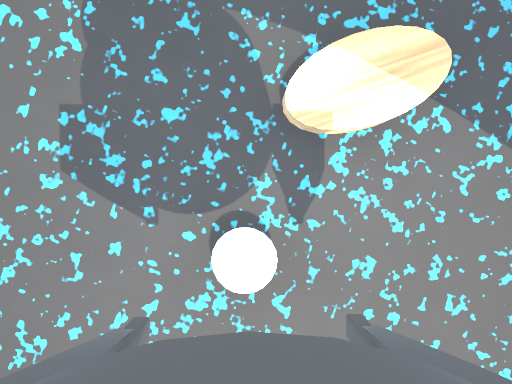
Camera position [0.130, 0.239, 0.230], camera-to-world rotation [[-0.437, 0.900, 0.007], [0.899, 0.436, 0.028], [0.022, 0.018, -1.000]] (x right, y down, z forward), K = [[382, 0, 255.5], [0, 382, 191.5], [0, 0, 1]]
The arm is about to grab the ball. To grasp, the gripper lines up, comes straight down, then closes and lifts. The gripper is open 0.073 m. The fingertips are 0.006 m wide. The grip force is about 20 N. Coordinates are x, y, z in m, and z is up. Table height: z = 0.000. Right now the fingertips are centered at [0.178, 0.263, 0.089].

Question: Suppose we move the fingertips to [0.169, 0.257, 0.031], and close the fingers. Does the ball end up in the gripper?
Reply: No.

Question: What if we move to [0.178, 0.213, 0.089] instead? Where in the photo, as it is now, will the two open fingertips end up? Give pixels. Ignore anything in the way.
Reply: [27, 270] and [226, 268]

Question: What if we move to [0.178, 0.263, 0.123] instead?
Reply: [118, 373] and [376, 369]

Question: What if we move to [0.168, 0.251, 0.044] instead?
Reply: [160, 265] and [310, 264]

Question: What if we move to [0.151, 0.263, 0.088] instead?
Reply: [181, 262] and [376, 261]

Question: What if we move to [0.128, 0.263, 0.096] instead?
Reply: [206, 207] and [413, 206]
